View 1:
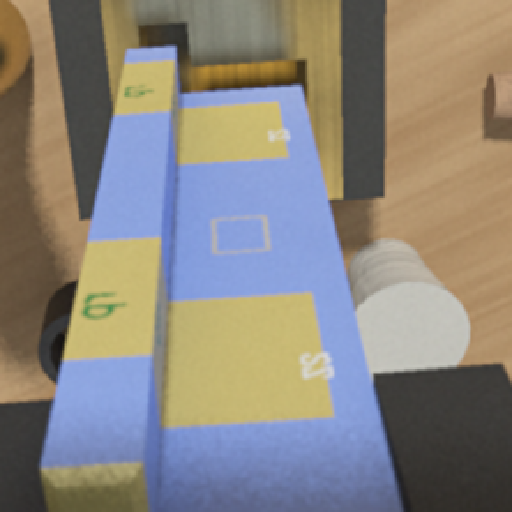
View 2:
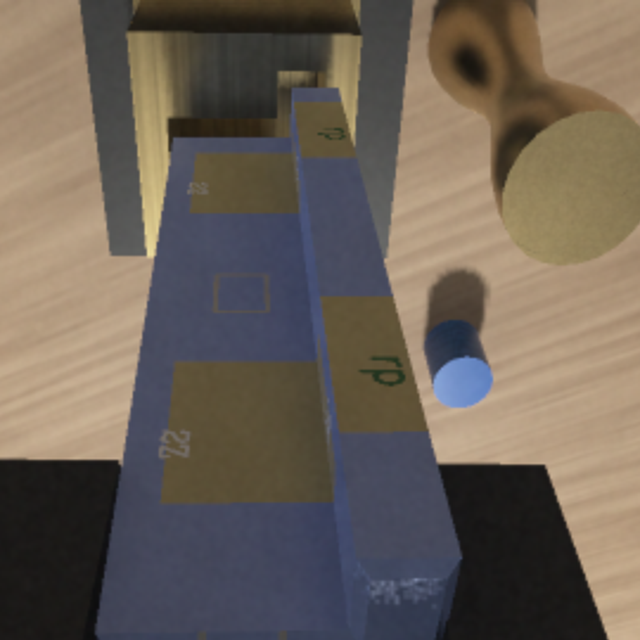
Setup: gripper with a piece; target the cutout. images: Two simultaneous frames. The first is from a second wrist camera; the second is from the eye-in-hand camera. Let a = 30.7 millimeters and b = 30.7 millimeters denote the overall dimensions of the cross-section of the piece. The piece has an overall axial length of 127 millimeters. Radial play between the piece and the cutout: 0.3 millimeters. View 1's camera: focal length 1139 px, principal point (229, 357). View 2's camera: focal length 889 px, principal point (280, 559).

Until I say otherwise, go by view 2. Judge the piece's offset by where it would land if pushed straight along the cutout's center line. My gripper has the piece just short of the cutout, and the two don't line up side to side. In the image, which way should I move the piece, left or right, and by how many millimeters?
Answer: Left, 2 mm
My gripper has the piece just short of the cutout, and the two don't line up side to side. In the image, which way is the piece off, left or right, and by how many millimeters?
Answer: Right, 2 mm
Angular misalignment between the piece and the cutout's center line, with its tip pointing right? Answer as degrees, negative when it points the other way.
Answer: -1
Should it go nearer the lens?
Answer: No
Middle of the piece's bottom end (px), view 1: (219, 124)
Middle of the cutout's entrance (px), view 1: (227, 101)
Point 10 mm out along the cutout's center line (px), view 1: (229, 118)
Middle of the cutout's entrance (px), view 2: (245, 155)
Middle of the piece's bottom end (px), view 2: (255, 171)
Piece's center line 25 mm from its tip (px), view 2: (256, 224)
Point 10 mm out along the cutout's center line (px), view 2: (245, 173)
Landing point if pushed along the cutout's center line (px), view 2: (255, 151)
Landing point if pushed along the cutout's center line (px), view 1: (217, 105)
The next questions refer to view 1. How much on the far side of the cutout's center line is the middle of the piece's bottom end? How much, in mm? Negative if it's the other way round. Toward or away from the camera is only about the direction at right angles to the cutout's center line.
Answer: +1
